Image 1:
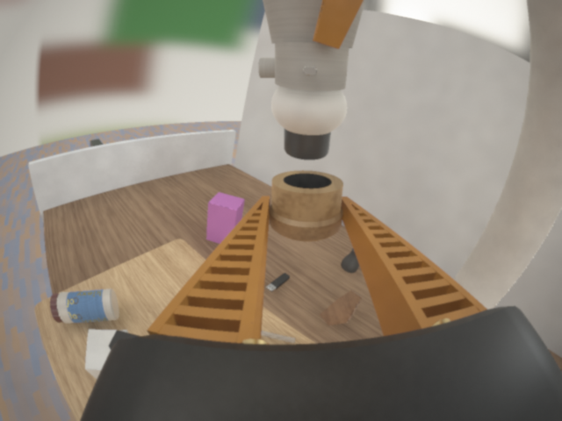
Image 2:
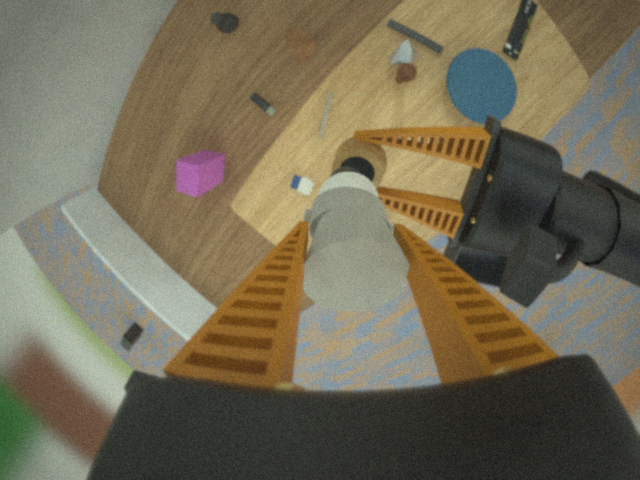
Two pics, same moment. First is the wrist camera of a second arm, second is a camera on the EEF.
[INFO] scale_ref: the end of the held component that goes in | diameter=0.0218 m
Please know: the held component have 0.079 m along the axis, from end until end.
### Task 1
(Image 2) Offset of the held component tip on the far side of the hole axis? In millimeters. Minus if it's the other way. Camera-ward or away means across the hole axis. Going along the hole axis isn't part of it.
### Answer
1.7
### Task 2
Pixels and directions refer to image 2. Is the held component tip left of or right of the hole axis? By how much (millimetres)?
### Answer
4.8 mm left
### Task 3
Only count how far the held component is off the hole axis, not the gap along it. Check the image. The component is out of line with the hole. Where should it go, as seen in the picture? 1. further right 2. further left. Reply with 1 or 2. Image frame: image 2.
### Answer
1
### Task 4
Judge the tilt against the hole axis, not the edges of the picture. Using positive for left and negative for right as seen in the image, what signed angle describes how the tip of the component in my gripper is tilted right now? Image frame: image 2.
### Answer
13°
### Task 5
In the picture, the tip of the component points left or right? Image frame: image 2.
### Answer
left
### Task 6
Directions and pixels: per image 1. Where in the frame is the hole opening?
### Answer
(307, 180)
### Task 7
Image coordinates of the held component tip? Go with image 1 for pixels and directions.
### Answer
(306, 150)
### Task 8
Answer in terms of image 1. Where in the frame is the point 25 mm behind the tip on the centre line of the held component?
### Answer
(309, 100)
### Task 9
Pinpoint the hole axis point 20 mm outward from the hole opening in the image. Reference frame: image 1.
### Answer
(309, 139)
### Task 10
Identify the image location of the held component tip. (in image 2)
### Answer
(345, 181)
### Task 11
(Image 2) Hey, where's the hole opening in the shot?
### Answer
(357, 172)
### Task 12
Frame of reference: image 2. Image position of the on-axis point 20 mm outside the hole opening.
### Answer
(352, 186)
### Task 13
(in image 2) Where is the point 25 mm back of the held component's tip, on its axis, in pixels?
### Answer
(348, 203)
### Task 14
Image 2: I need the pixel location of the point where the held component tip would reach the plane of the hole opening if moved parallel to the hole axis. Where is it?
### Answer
(349, 172)
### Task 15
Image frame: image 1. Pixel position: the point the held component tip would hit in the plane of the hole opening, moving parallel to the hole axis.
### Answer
(305, 177)
